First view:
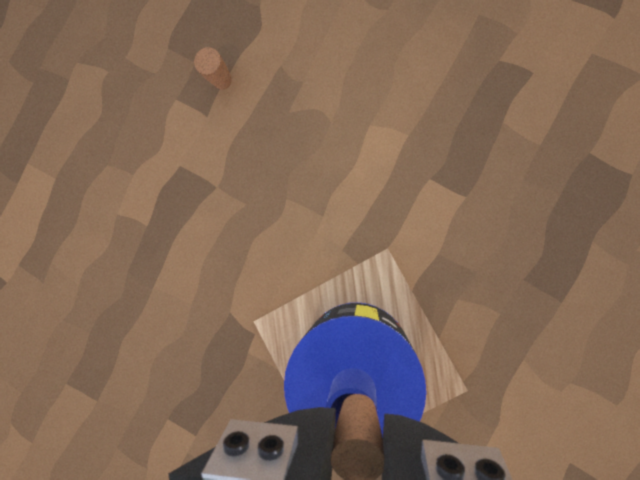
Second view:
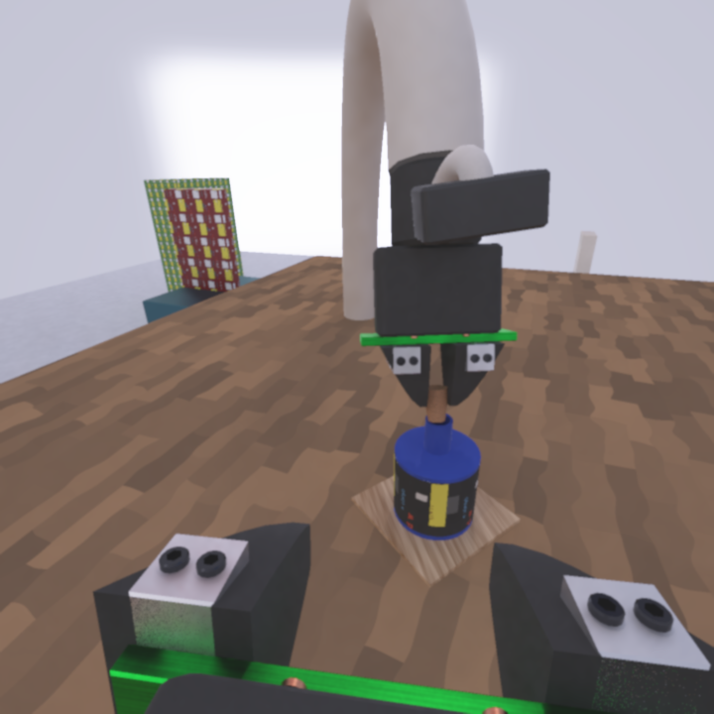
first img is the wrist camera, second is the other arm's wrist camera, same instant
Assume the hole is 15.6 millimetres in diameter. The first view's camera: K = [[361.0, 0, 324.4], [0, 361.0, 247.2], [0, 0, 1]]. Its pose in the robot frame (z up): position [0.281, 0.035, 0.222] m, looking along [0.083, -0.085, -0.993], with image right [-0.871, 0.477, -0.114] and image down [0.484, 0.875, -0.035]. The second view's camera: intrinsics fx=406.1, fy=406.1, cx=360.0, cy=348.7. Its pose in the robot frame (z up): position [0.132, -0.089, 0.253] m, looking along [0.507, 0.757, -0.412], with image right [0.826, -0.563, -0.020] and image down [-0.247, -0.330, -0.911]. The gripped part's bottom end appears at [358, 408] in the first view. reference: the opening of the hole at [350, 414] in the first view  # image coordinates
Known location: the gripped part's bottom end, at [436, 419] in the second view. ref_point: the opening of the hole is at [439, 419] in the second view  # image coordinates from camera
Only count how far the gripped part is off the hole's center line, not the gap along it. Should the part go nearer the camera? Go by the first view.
No
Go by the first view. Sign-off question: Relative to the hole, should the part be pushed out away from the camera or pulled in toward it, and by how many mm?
Out away from the camera, 3.4 mm
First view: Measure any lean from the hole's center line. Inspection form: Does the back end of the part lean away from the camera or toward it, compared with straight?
The back end leans 16° away from the camera.
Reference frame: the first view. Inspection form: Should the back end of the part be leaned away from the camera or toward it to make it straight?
The back end should be leaned 16° toward the camera.
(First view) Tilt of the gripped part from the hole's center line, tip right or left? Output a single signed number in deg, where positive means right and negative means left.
-1
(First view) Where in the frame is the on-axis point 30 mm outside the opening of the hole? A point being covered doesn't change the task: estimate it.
[346, 459]
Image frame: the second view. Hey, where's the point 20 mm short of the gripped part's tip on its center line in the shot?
[435, 392]
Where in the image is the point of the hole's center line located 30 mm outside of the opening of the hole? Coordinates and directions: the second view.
[441, 382]
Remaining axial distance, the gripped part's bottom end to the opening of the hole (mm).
1.8 mm
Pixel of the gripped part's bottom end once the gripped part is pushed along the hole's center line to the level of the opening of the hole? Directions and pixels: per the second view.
[436, 422]
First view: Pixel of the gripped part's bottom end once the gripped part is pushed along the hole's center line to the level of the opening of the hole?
[358, 406]
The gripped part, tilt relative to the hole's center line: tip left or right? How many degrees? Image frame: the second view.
Right, 5 degrees
